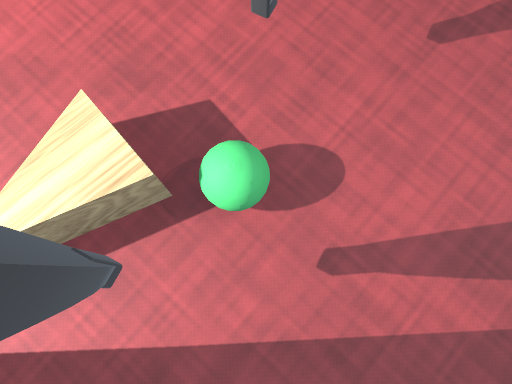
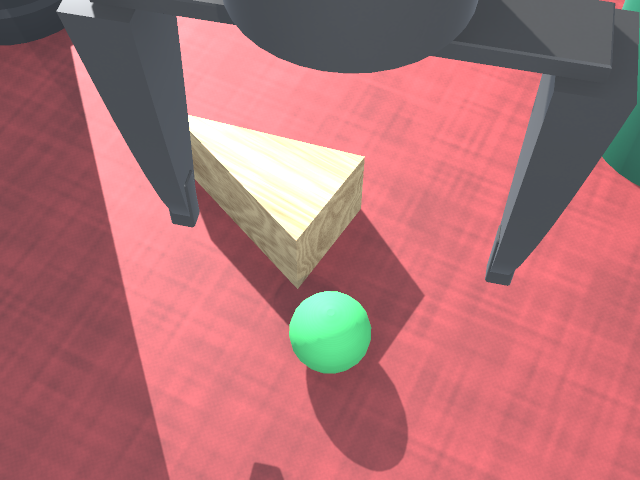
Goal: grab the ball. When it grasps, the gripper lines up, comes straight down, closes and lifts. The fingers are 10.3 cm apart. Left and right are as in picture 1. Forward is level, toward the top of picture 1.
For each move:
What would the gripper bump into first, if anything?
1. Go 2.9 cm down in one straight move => Nothing
